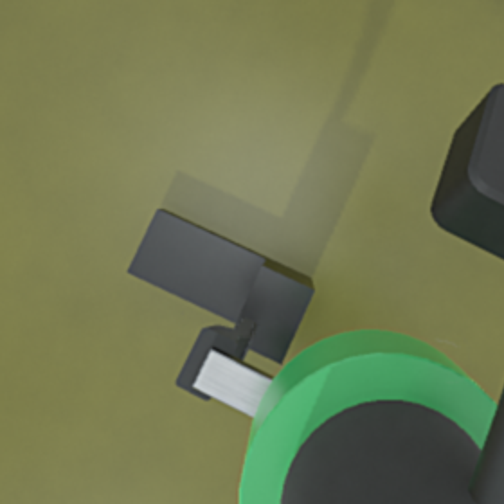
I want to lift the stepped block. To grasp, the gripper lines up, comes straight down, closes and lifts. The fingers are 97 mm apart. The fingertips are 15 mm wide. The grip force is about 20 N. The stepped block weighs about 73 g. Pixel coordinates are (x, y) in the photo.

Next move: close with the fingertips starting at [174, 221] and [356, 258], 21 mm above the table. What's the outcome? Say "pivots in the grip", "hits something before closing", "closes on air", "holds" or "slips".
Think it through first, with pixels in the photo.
Way in: clear.
Between the pads: nothing. They close 3 mm to the side of it.
Answer: closes on air
